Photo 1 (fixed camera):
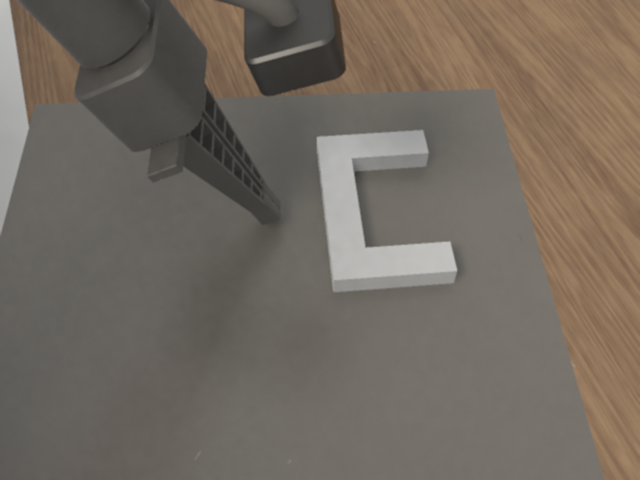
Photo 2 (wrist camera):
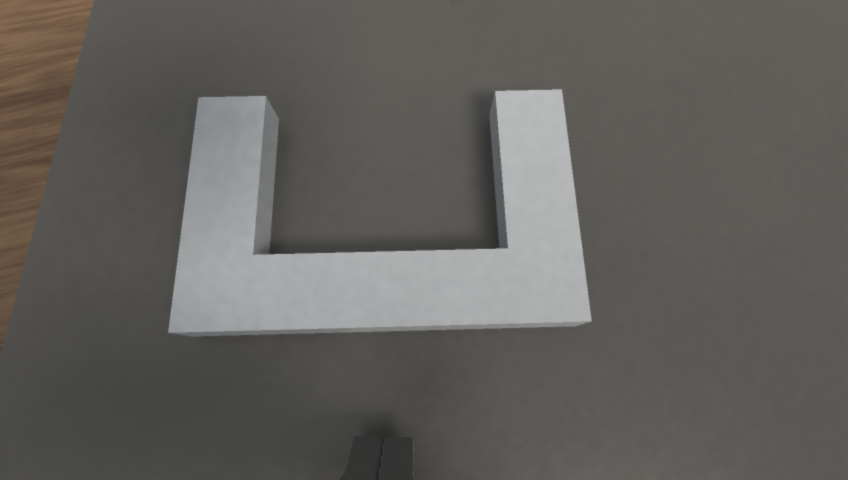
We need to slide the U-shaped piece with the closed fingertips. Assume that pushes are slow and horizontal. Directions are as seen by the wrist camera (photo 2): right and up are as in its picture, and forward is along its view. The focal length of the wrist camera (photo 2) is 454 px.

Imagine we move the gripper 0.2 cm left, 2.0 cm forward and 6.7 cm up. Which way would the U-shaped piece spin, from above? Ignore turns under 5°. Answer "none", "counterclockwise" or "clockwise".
none

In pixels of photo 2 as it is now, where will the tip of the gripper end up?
(381, 212)

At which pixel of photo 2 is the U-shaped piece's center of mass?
(382, 235)
